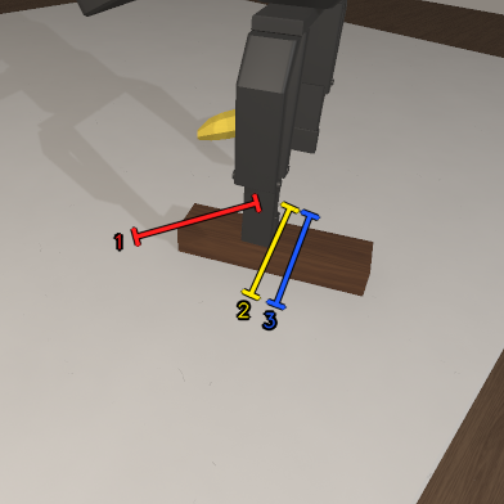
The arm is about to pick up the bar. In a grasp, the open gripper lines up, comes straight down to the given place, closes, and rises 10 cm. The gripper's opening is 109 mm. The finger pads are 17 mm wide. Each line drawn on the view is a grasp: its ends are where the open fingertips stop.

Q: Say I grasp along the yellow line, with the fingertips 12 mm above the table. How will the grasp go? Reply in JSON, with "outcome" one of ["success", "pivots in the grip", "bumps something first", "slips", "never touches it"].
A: {"outcome": "success"}
